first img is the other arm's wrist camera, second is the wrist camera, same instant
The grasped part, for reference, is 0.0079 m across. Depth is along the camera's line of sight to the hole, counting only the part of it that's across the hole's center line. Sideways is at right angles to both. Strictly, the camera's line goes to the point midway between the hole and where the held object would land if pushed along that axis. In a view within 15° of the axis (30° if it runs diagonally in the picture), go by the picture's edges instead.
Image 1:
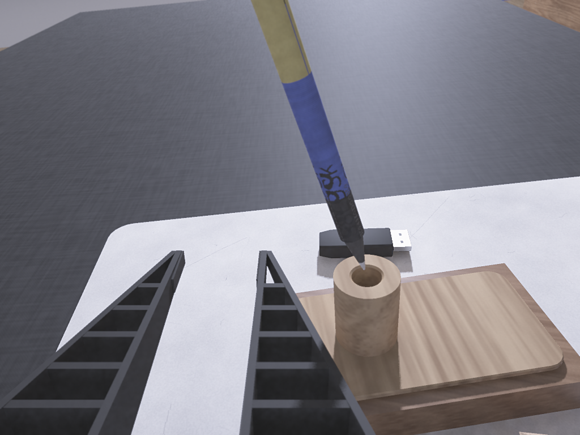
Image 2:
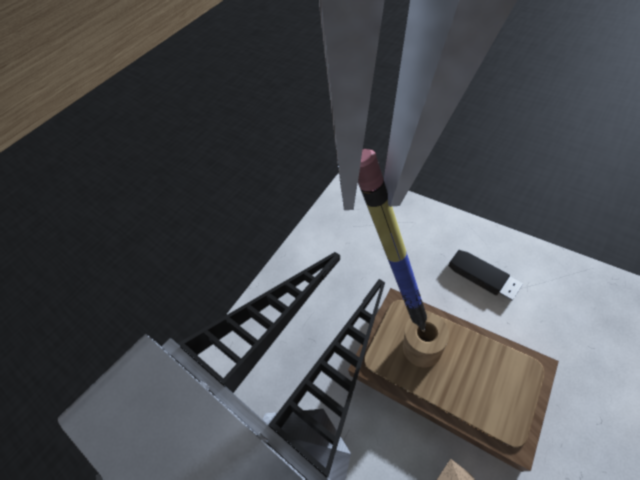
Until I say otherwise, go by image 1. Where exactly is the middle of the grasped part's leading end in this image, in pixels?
(364, 268)

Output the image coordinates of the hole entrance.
(366, 275)

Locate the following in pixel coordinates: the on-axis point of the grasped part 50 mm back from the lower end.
(317, 135)

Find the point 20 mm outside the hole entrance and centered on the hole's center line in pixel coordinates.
(367, 226)

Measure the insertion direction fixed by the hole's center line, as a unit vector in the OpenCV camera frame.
[0.09, 0.83, 0.55]

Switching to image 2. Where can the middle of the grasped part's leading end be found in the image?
(423, 331)

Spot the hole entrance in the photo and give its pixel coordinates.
(426, 332)

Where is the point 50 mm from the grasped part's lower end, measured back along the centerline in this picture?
(404, 277)

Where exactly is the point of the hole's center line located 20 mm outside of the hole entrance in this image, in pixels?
(431, 317)

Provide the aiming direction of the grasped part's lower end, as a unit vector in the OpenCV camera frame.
[0.36, 0.62, 0.70]

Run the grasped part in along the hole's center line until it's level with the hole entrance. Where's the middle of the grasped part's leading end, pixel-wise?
(422, 334)

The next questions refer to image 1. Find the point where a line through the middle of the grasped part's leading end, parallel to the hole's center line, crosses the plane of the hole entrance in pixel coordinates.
(364, 279)

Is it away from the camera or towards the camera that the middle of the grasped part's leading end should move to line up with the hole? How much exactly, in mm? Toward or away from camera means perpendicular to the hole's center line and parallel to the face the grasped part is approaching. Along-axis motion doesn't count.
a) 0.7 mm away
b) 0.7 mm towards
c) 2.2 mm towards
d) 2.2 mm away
d

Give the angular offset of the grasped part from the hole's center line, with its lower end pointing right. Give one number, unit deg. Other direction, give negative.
14

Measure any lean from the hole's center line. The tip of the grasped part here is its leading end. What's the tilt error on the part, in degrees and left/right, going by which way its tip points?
14° right

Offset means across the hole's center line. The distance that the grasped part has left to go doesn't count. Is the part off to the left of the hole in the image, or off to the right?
It's off to the left.

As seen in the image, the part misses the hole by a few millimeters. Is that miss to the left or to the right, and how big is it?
To the left, 0.8 mm

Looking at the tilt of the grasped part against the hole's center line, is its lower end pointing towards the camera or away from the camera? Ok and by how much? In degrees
Away, 4 deg

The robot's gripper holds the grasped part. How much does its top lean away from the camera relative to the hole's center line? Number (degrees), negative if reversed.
-4

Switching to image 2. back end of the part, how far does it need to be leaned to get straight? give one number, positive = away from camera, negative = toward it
-2°

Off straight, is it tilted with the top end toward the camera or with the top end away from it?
Top away
